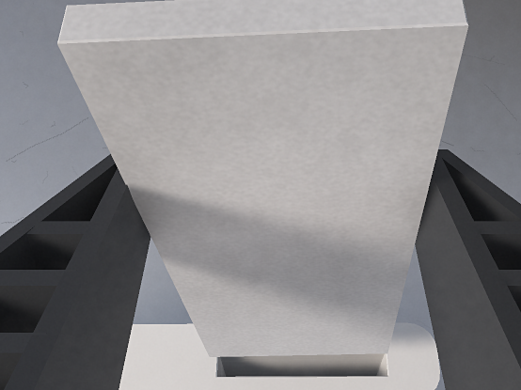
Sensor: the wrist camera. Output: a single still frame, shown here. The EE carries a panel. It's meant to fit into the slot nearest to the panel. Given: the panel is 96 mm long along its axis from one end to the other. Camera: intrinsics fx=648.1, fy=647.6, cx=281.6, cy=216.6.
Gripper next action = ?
Tilt the panel's upper end 2.6° right, pivoting on its bottom. Move the panel 1.1 mm right and 0.7 mm towards the camera. Then slide it straight in.
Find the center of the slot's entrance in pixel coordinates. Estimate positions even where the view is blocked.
(302, 363)
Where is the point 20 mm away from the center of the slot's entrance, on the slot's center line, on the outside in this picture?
(303, 333)
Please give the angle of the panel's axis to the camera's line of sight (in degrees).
19.6
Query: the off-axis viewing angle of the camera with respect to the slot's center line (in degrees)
17.9
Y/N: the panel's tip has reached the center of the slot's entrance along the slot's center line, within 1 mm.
No
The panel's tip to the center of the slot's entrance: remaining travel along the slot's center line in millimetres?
11.5 mm
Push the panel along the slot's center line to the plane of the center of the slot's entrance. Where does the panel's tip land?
(297, 360)
